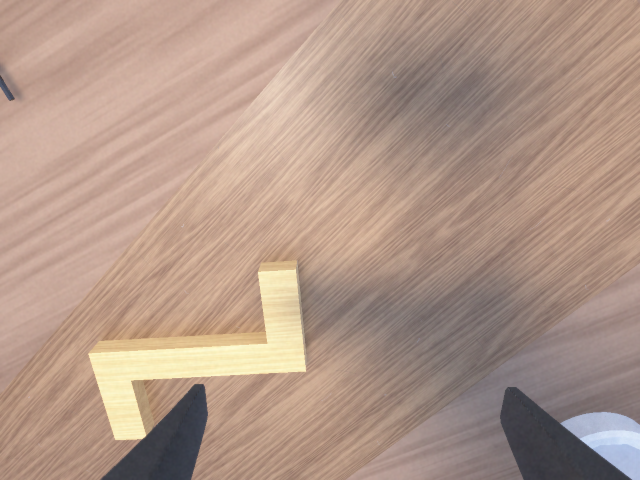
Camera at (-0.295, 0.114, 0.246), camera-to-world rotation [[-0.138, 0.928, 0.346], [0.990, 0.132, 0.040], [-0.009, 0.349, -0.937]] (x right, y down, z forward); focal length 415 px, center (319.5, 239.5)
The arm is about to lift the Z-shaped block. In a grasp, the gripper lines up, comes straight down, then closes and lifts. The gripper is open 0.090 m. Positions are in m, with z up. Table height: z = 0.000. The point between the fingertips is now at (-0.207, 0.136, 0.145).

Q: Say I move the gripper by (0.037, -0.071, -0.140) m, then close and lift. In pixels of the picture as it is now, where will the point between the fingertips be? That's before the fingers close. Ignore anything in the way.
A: (221, 279)

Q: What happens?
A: A finger hits the Z-shaped block on the way in.
